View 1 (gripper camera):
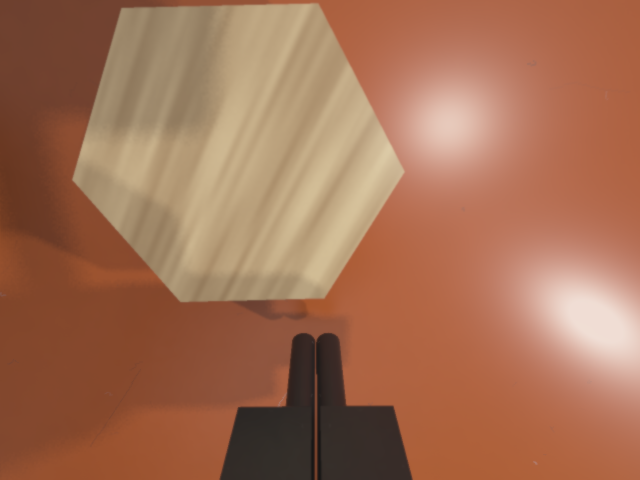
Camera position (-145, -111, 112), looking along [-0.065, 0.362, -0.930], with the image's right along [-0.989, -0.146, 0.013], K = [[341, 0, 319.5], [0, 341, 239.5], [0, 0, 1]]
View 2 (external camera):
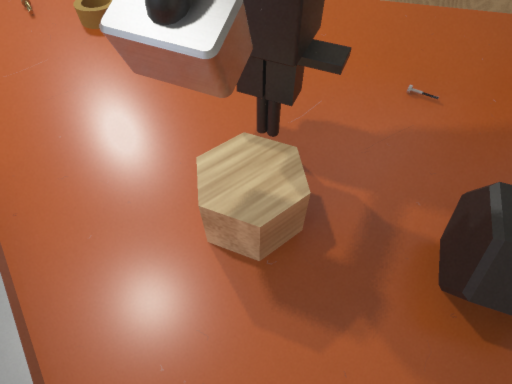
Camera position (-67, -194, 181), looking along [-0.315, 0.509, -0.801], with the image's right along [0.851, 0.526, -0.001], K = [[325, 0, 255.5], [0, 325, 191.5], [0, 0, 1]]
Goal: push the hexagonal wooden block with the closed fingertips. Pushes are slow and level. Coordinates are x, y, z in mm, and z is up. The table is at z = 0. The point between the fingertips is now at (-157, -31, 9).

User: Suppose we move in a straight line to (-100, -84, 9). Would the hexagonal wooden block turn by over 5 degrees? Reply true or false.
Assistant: true

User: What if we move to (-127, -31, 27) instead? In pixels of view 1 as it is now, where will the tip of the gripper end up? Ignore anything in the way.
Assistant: (222, 366)

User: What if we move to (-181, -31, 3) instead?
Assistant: (376, 336)
